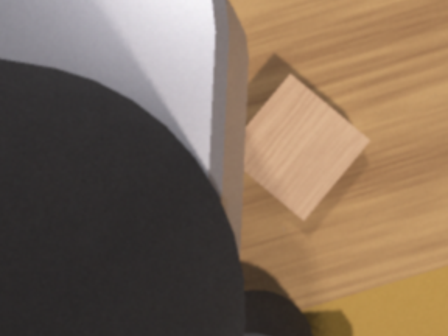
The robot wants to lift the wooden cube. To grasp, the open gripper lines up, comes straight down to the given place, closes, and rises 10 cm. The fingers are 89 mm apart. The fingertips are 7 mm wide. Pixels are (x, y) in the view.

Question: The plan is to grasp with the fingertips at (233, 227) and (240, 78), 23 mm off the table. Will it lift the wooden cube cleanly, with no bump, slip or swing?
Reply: No.
